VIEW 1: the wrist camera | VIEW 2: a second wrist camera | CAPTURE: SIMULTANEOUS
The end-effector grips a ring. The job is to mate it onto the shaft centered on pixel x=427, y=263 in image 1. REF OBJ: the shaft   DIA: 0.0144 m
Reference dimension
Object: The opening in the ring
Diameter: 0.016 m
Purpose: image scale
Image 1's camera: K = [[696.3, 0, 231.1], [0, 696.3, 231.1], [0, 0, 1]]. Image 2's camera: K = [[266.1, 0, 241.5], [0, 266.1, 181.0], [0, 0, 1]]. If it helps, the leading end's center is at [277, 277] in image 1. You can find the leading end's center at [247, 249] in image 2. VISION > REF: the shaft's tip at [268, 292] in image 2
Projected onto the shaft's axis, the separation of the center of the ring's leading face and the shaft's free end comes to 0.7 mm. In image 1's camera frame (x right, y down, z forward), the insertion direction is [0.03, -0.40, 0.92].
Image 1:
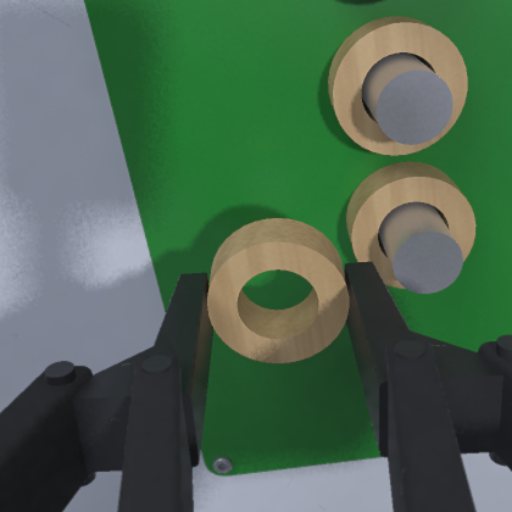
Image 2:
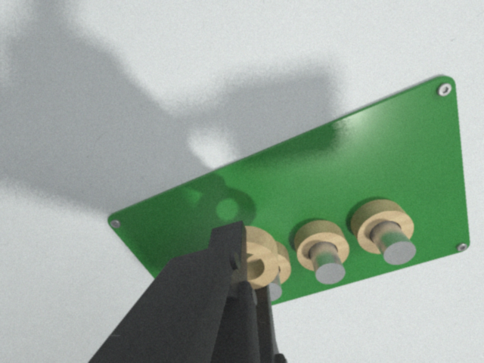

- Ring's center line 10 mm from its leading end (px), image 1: [277, 302]
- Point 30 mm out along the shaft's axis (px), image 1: [467, 342]
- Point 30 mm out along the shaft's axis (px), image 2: [272, 351]
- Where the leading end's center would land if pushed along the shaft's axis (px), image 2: [247, 248]
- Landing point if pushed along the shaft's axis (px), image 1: [276, 276]

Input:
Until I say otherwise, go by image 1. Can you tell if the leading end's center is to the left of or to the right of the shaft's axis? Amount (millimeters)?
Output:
Left, 30.8 mm
